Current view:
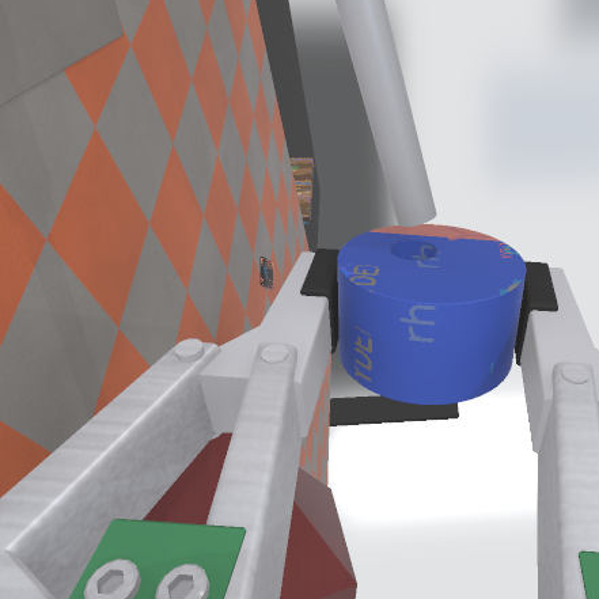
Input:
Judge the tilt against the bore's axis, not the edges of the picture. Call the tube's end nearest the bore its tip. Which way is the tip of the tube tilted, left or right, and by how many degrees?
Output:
Right, 17 degrees
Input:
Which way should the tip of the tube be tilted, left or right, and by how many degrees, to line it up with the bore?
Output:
Left, 17 degrees
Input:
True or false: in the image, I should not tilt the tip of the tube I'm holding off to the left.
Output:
False
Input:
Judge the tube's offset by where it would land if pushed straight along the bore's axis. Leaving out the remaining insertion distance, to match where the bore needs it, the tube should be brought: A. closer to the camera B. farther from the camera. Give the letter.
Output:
A
